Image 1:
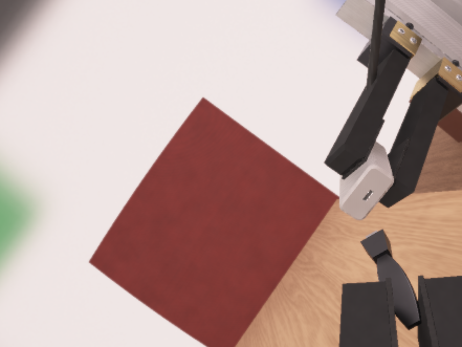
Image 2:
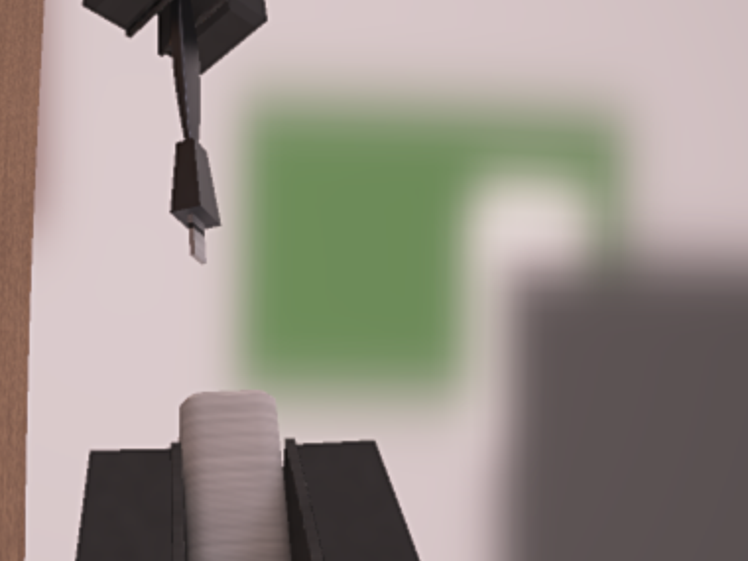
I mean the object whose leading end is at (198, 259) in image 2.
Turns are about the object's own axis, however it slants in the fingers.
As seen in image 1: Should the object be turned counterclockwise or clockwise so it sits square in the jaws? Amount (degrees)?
25.1° clockwise
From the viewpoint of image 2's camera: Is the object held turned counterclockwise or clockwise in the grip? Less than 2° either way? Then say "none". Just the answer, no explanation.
Clockwise
